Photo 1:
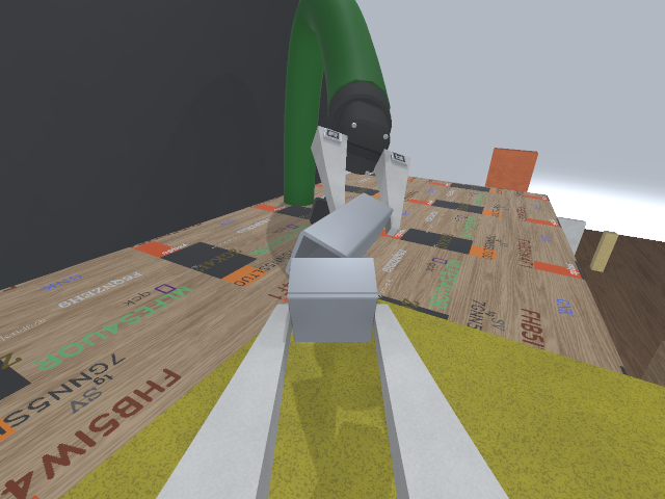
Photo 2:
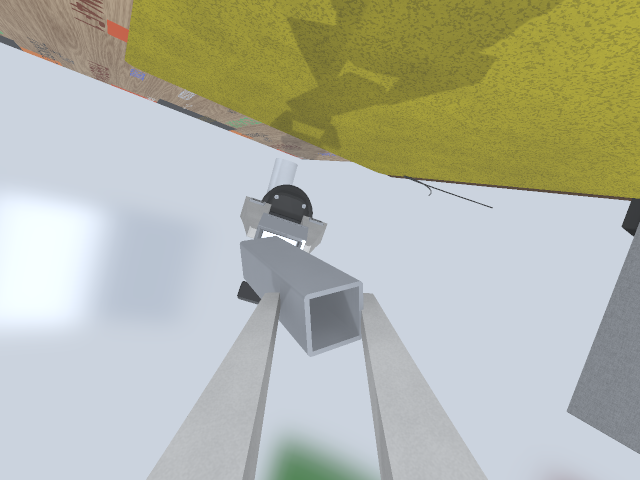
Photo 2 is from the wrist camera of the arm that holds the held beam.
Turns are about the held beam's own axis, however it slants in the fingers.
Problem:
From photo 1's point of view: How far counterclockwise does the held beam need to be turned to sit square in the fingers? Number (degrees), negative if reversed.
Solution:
4
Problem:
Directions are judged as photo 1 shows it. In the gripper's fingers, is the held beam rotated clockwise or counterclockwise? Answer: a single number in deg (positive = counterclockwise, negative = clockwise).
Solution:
-4
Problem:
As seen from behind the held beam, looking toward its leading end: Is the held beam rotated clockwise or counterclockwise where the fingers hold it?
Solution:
Counterclockwise
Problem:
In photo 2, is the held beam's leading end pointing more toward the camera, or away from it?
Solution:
Away
